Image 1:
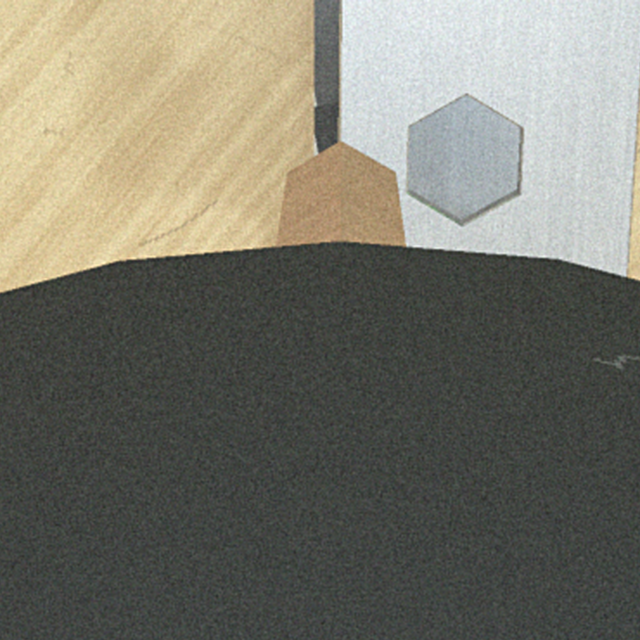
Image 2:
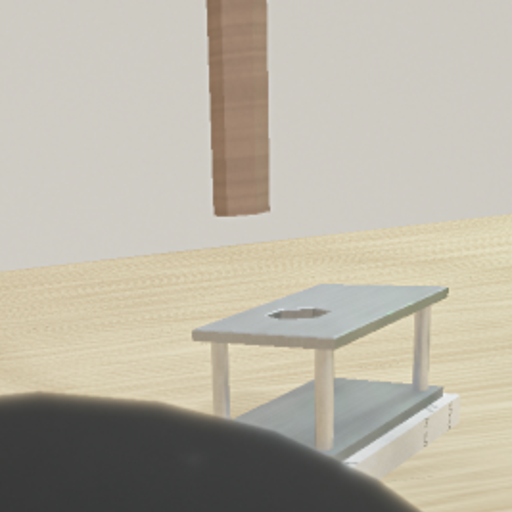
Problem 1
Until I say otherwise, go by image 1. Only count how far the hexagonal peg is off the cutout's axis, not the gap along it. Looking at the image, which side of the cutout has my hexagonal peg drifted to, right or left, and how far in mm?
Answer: Left, 17.7 mm

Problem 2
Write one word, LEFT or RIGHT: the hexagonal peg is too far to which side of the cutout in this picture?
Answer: LEFT

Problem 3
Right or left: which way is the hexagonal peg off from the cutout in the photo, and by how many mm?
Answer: Left, 17.7 mm
